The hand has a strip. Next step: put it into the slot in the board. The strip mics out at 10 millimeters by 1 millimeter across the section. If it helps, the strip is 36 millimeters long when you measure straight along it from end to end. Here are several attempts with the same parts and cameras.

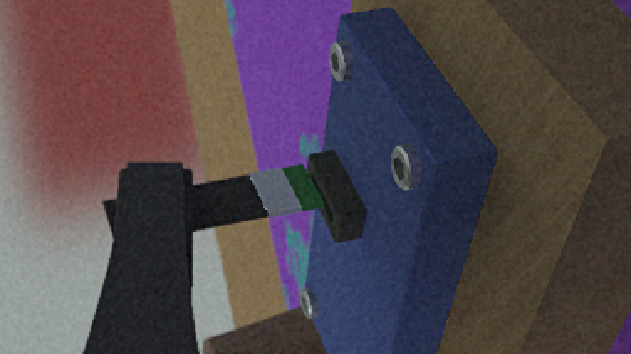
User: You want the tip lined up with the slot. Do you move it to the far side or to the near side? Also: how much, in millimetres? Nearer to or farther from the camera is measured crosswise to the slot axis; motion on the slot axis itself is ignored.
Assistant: far side, 5.2 mm
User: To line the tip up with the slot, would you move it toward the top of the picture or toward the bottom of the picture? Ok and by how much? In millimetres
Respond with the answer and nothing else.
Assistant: down, 2.4 mm
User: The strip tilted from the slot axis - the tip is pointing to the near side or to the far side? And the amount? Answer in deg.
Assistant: far side, 3 degrees
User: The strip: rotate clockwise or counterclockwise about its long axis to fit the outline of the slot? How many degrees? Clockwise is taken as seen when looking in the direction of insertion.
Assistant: 0 degrees
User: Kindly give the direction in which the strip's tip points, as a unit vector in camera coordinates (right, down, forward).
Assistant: [0.96, -0.17, 0.23]

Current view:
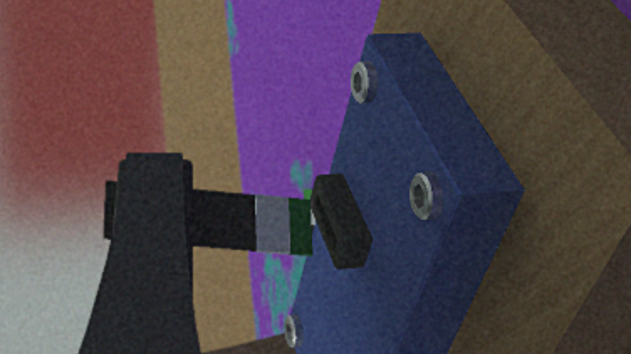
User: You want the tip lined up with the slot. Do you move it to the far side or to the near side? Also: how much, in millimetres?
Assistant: near side, 1.2 mm
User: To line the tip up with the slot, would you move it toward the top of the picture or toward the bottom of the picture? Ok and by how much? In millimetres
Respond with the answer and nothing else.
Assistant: up, 0.9 mm
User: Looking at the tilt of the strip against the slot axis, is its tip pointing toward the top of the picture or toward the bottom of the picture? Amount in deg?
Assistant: down, 9 degrees
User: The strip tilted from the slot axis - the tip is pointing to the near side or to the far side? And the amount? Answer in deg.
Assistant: far side, 2 degrees
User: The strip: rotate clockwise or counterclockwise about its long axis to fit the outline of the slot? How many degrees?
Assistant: counterclockwise, 26 degrees
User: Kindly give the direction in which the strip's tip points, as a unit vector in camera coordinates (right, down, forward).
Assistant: [0.97, 0.10, 0.23]

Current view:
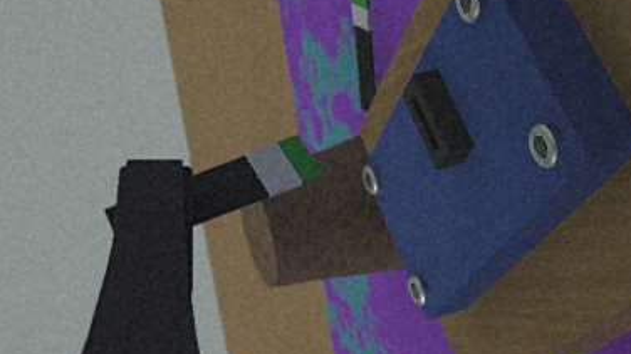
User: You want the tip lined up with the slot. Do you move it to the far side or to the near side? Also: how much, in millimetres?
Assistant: far side, 1.9 mm
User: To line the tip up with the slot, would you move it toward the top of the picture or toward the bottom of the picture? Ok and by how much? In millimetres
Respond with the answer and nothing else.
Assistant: up, 0.8 mm
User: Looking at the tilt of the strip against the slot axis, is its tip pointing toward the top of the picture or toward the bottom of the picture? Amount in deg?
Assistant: up, 7 degrees
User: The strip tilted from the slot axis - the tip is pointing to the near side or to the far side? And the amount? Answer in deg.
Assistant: near side, 2 degrees
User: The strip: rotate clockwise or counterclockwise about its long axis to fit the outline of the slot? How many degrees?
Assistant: clockwise, 19 degrees
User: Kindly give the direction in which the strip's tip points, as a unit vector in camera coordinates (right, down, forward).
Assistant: [0.92, -0.35, 0.16]

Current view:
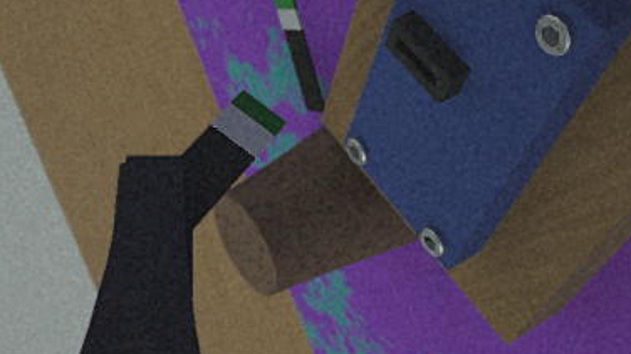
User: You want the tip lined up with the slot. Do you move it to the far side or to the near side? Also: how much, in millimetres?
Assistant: near side, 9.4 mm
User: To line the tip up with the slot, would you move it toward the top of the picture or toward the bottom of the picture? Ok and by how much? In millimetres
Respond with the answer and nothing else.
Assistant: down, 4.2 mm
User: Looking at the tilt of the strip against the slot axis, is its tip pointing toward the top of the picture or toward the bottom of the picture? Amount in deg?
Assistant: up, 19 degrees
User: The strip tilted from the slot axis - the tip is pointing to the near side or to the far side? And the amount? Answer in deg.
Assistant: far side, 11 degrees
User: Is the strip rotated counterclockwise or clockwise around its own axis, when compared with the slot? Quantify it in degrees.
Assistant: clockwise, 9 degrees
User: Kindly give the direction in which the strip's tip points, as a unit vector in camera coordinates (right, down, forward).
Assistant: [0.59, -0.64, 0.49]

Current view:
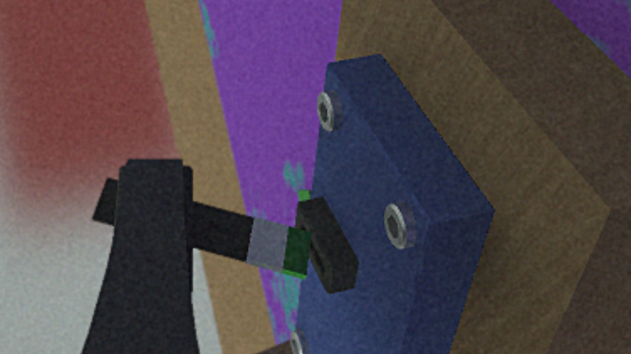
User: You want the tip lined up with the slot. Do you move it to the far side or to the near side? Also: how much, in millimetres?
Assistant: far side, 7.4 mm
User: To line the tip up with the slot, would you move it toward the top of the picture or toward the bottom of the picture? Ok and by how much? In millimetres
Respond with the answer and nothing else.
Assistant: up, 1.2 mm
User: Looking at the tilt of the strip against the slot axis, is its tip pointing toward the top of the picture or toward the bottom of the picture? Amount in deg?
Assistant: down, 28 degrees
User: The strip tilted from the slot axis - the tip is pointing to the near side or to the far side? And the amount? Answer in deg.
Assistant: near side, 8 degrees
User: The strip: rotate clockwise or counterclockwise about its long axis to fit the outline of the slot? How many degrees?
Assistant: 0 degrees
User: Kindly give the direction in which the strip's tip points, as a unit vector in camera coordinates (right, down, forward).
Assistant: [0.96, 0.26, 0.01]

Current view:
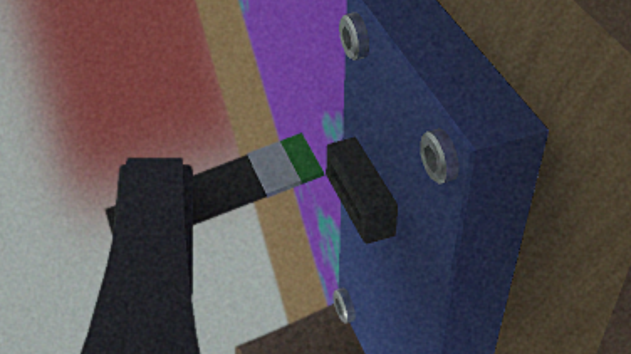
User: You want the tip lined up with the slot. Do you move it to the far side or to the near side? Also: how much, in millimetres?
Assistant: near side, 9.1 mm
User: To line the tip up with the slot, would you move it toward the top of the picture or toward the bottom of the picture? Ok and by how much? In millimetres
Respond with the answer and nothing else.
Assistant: down, 7.5 mm
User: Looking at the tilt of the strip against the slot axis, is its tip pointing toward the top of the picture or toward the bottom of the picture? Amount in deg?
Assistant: up, 6 degrees
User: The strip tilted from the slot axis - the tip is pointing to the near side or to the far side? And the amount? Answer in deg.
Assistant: near side, 6 degrees
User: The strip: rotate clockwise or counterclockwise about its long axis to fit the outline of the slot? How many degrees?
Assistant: 0 degrees
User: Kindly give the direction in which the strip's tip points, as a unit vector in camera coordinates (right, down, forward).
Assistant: [0.93, -0.36, 0.03]

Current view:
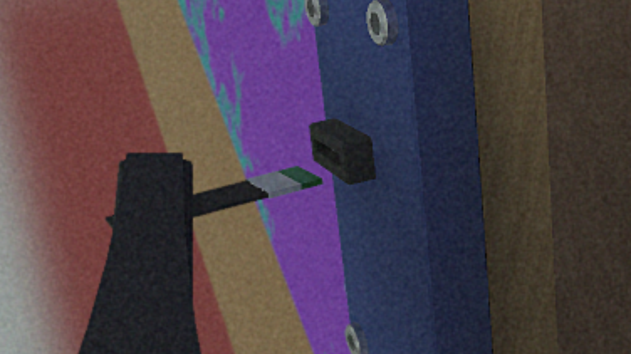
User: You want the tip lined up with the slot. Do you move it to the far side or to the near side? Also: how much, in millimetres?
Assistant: near side, 3.3 mm
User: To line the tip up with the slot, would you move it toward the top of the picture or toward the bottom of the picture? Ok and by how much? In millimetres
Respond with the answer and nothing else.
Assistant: up, 2.9 mm
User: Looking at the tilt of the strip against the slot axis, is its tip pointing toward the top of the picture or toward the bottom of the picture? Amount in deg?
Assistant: up, 2 degrees
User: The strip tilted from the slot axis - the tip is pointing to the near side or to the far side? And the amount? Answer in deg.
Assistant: far side, 5 degrees
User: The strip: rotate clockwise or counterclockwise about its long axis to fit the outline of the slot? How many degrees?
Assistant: clockwise, 1 degree
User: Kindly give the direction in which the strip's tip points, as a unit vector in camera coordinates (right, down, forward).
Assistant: [0.93, -0.23, 0.27]

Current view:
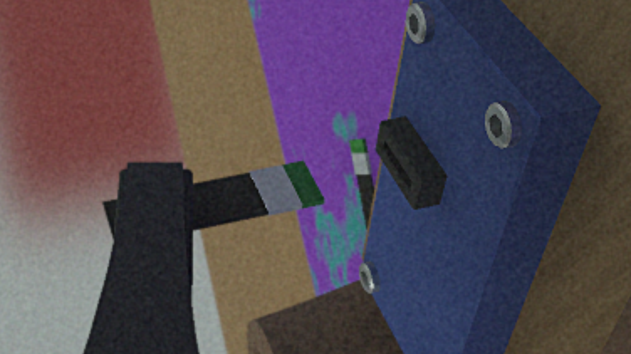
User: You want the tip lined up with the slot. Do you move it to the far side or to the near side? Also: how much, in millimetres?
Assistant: 0.0 mm
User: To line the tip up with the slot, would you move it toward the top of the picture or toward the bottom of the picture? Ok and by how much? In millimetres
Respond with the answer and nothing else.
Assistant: 0.0 mm
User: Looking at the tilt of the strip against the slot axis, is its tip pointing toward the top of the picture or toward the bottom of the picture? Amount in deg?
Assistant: 0 degrees
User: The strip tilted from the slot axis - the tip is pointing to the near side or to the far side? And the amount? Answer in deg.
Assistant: 0 degrees
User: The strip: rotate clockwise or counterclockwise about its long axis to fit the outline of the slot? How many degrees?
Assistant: 0 degrees
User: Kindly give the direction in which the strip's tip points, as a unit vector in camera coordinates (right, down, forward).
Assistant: [0.96, -0.19, 0.20]
